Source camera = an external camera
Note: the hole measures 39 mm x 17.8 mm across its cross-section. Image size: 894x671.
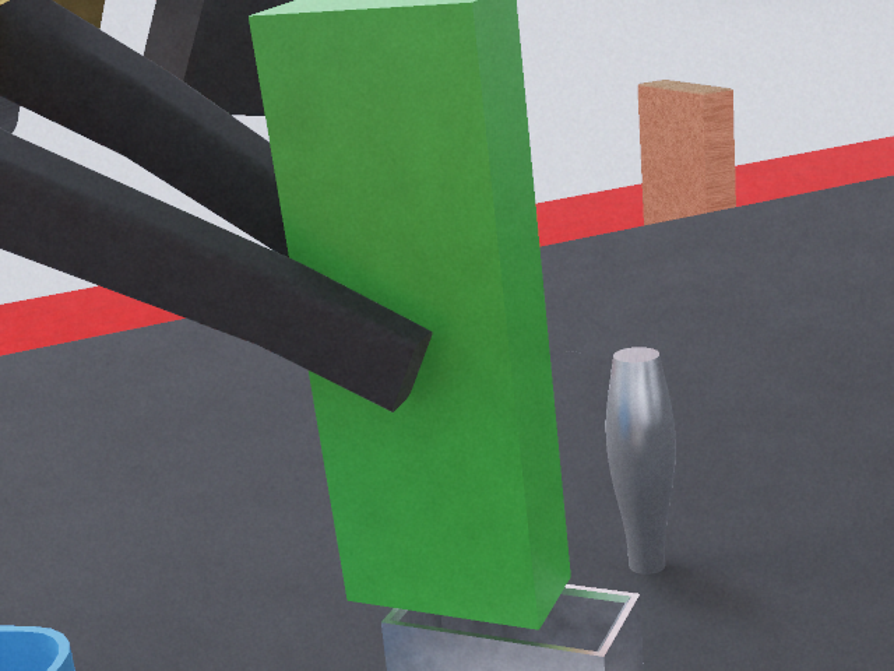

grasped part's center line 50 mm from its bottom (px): (426, 345)
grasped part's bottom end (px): (458, 588)
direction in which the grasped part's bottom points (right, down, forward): [0.12, 0.92, 0.37]
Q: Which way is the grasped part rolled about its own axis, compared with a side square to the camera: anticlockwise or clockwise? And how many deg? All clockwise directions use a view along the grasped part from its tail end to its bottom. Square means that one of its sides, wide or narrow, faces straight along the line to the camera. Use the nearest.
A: clockwise, 27.4 degrees
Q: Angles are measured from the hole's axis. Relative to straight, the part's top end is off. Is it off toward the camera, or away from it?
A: toward
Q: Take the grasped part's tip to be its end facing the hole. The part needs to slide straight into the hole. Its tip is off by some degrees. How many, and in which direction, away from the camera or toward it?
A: 3.6 degrees, away from the camera.
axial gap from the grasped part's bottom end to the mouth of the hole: 3.1 mm
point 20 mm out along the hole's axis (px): (502, 511)
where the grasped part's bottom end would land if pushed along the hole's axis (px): (460, 603)
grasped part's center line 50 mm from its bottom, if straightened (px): (433, 338)
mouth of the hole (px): (510, 608)
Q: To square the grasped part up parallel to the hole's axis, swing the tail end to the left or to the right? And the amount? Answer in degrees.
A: right, 1.4 degrees
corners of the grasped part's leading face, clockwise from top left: (387, 552), (570, 576), (539, 630), (347, 600)
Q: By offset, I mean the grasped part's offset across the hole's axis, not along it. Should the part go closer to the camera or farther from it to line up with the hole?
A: Closer
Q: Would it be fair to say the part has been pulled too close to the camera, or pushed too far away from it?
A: pushed
